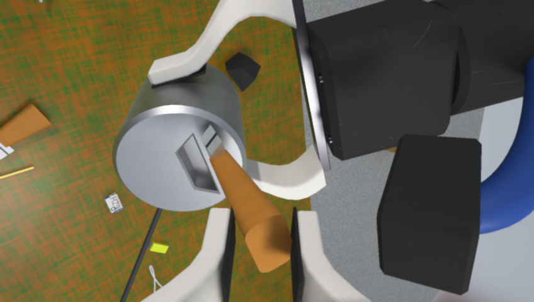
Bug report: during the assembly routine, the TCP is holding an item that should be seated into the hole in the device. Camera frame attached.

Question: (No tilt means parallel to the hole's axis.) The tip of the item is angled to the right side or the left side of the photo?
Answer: It is angled to the left side.

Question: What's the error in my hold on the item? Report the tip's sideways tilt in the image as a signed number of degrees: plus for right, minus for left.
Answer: -20°

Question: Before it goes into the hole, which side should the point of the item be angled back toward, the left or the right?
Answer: It should be angled back toward the right.

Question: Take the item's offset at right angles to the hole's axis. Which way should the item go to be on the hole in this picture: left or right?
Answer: left

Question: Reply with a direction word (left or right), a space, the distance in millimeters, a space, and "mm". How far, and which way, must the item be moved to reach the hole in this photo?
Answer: left 7 mm

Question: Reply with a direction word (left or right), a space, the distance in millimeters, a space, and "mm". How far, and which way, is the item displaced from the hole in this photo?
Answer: right 7 mm

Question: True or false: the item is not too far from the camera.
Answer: True
